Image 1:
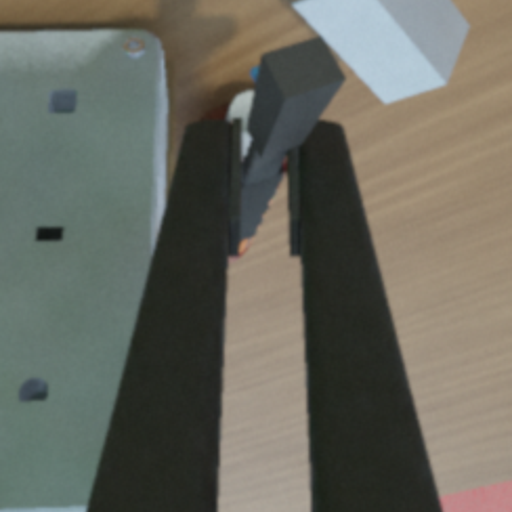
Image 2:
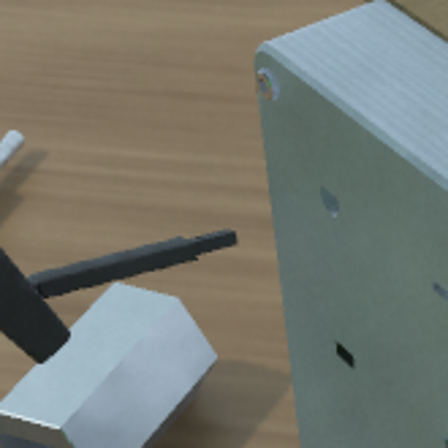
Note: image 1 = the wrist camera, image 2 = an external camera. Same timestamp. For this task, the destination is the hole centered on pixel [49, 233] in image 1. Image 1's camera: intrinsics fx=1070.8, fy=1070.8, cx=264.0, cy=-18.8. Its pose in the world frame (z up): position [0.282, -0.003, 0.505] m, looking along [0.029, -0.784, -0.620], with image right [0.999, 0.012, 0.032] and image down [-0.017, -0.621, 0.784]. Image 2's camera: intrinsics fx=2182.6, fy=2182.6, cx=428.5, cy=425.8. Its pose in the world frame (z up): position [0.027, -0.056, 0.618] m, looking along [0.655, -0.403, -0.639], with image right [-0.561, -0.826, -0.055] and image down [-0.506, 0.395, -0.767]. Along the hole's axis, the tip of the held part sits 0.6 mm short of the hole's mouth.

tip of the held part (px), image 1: (222, 253)
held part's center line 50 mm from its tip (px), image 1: (283, 112)
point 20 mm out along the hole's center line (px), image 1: (31, 179)
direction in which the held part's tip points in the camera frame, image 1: [-0.20, 0.59, 0.79]
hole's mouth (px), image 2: (345, 355)
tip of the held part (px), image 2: (233, 236)
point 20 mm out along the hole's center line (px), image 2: (227, 408)
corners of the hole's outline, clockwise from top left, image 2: (335, 340), (353, 356), (354, 370), (337, 354)
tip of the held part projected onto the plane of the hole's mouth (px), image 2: (236, 235)
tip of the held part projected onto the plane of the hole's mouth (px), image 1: (222, 254)
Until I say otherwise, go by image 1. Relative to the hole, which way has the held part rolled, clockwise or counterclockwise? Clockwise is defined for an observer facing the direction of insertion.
counterclockwise
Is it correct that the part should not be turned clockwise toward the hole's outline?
No
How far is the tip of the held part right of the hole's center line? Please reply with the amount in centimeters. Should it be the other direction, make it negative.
2.9
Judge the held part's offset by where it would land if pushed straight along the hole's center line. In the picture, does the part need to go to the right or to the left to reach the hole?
It needs to go to the left.
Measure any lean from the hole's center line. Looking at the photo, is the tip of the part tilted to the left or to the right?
To the left.
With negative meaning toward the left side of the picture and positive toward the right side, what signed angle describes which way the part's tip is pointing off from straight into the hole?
-10°
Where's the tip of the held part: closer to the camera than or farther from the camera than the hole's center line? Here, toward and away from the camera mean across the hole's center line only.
closer
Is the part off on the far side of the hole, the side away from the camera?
No
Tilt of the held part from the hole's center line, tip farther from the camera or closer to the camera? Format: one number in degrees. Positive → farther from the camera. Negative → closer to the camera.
4
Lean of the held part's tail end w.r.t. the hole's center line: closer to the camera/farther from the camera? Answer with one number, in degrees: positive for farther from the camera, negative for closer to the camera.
-4
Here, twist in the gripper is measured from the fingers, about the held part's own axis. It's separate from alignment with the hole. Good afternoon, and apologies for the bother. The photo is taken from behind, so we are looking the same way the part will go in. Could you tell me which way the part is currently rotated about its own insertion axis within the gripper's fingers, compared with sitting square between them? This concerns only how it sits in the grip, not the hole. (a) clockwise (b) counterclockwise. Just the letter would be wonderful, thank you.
b
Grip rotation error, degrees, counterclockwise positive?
+26°
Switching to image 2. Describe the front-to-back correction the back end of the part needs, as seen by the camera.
Leaning toward the camera
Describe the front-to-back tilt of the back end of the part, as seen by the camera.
Leaning away from the camera
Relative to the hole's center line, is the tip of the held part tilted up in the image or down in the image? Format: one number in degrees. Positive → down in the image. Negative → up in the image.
8
